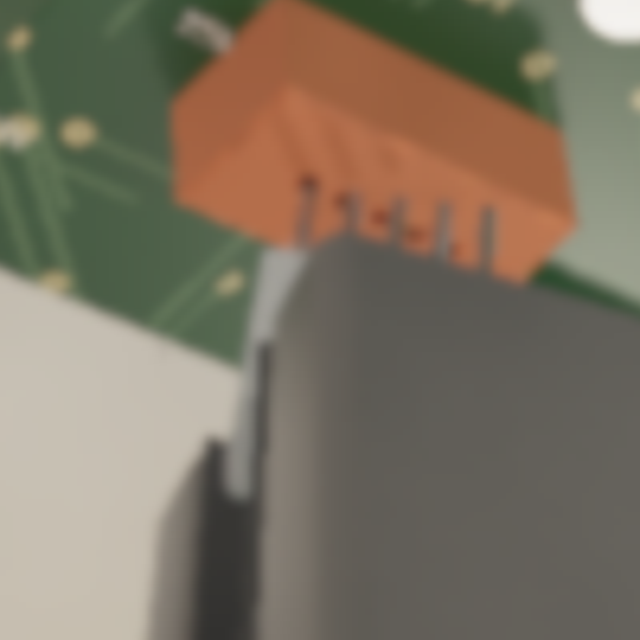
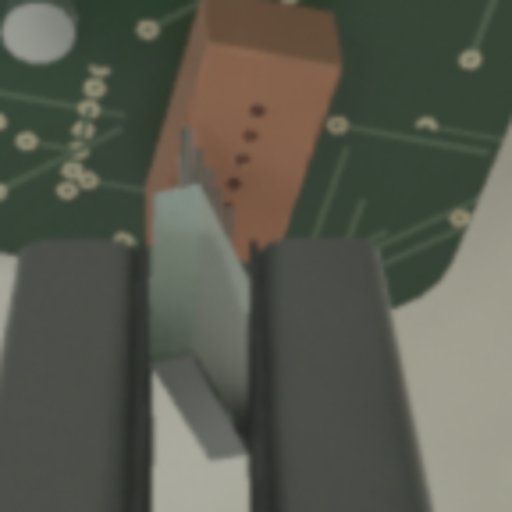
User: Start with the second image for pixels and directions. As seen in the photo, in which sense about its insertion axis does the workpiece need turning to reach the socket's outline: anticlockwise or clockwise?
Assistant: clockwise

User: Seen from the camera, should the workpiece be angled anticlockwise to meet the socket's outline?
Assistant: No

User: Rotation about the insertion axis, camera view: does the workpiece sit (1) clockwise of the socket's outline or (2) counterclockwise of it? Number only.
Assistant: 2

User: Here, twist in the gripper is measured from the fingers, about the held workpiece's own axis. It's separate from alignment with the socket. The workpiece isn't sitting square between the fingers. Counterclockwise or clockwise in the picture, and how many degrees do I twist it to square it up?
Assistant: Clockwise, 18°

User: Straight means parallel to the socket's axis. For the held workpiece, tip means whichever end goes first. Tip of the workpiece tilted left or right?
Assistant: Right

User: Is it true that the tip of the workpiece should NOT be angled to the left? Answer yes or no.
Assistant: no

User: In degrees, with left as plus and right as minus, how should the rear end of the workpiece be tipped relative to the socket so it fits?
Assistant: -4°

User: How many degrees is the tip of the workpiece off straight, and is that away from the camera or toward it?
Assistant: 11°, toward the camera

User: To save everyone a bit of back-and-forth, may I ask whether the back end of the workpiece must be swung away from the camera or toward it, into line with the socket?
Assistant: Toward

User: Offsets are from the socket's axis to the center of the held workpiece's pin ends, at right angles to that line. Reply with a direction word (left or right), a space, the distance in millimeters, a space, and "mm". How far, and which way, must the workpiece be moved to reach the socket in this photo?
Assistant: right 2.7 mm

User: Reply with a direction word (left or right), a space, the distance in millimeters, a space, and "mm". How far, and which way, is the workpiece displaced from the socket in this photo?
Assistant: left 2.7 mm

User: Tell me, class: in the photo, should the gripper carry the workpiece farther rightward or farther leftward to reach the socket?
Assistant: It should carry it farther rightward.
